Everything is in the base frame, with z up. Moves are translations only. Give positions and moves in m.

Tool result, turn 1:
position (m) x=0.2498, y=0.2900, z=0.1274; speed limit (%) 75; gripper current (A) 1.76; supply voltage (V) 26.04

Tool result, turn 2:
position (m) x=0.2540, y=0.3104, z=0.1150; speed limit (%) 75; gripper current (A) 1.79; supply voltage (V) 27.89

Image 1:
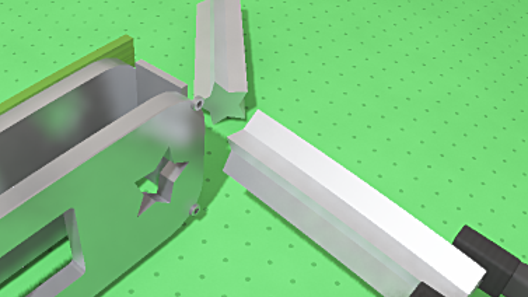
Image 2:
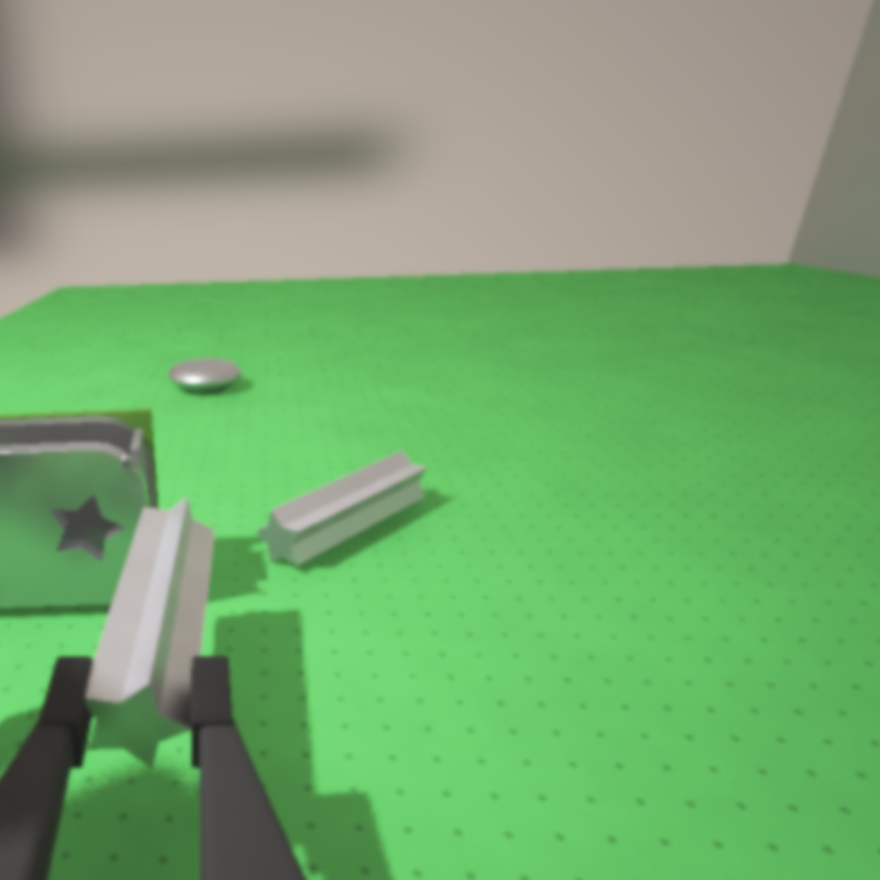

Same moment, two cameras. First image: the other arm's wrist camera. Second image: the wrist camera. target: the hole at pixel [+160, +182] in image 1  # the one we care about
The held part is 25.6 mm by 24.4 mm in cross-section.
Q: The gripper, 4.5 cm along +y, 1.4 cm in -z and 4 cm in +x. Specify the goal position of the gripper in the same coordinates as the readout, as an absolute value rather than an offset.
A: x=0.2940, y=0.3554, z=0.1010

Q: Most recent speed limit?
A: 75%

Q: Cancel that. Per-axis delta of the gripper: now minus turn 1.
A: x=0.0042, y=0.0204, z=-0.0124
